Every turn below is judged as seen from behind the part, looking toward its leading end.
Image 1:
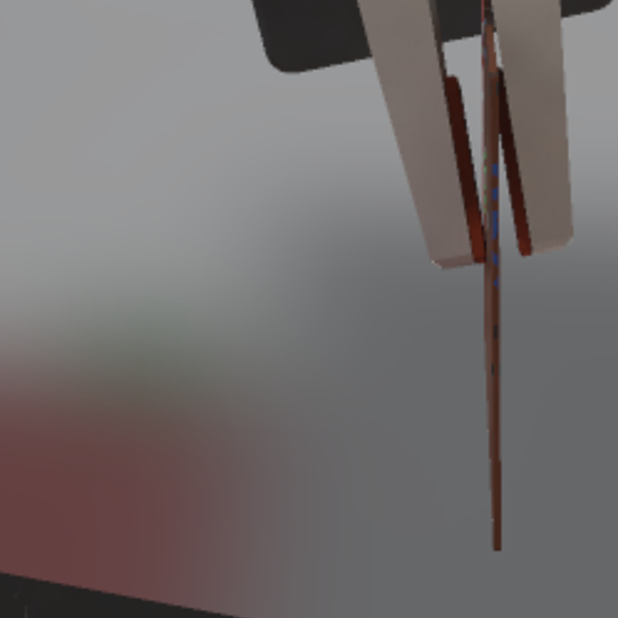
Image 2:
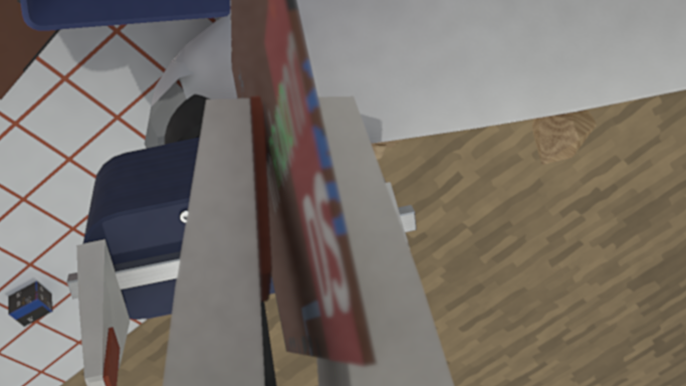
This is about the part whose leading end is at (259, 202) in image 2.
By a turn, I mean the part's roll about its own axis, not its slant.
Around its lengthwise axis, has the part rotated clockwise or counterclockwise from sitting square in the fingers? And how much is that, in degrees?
9 degrees counterclockwise
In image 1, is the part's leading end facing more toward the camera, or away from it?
Toward
